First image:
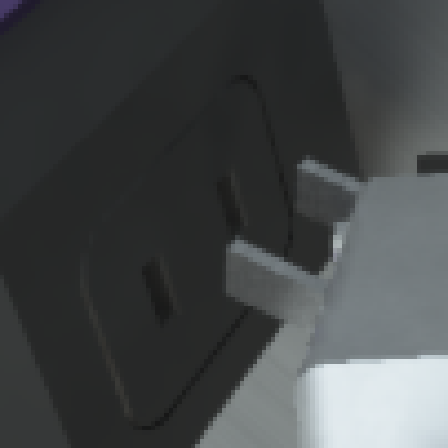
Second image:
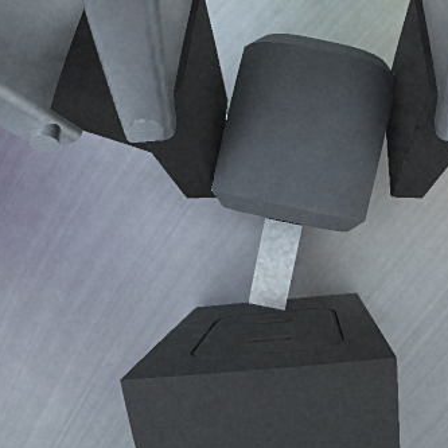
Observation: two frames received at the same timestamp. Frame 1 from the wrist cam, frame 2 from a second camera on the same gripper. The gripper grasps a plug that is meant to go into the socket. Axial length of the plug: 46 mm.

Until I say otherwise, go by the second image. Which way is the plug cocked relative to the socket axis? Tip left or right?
Left

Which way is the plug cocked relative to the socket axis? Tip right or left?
Left

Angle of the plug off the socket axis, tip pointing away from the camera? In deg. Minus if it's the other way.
4.0

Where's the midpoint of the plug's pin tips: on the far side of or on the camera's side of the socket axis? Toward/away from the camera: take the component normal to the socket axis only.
Far side

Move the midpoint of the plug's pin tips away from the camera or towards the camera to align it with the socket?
Towards
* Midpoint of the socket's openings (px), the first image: [198, 247]
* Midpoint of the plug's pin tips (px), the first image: [263, 222]
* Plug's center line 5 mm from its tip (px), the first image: [307, 243]
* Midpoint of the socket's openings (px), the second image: [270, 329]
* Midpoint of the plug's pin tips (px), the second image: [269, 299]
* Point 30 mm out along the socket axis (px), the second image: [254, 158]
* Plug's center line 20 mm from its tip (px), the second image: [291, 192]
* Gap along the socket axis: 5 mm
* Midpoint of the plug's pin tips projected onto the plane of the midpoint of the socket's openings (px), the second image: [271, 323]
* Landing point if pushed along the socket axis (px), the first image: [224, 215]

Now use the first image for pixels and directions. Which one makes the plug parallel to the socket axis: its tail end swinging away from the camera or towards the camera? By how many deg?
10.7° towards

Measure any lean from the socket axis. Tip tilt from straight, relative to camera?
10.7° toward the camera.
